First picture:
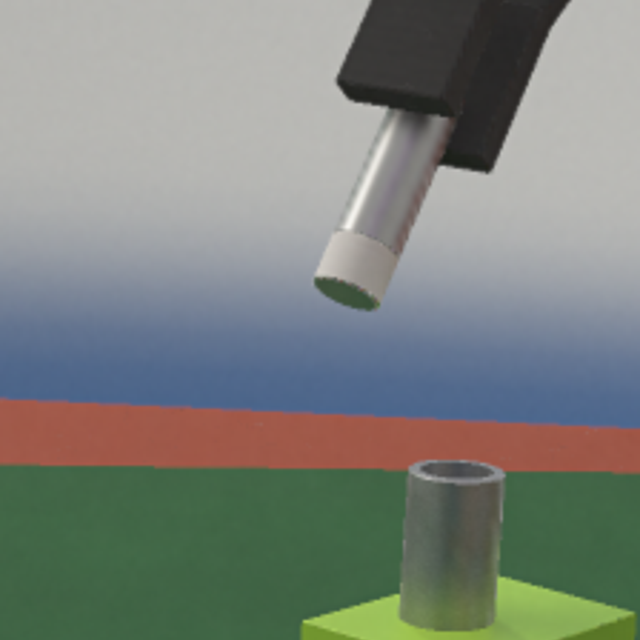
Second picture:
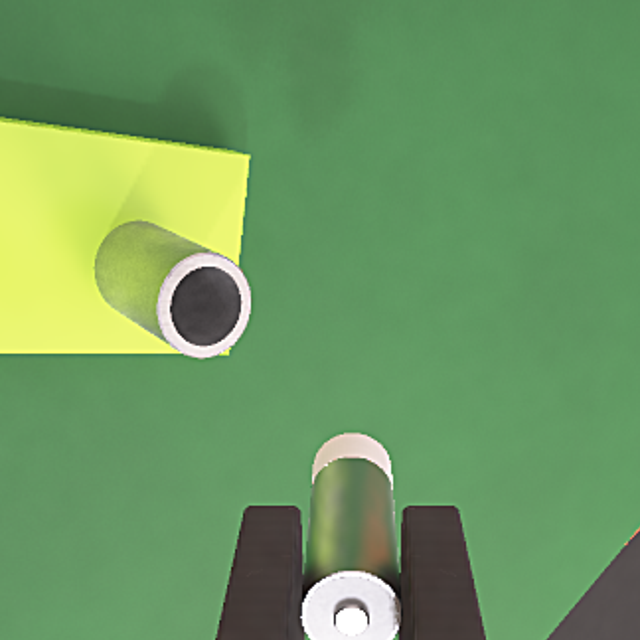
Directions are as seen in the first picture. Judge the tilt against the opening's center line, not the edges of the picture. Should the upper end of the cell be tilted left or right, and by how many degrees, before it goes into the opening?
Left, 17 degrees
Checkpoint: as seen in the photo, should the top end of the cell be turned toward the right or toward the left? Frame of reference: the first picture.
left
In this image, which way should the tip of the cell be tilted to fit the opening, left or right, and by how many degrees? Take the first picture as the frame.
Right, 17 degrees
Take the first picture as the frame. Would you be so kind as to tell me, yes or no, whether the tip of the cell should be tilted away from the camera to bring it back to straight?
Yes
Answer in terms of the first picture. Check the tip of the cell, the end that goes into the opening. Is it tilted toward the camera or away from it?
Toward the camera
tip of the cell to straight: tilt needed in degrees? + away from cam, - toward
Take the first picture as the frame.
+30°
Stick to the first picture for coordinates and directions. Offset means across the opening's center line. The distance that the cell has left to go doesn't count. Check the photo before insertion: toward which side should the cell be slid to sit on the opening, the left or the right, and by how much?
The right, 24.7 mm
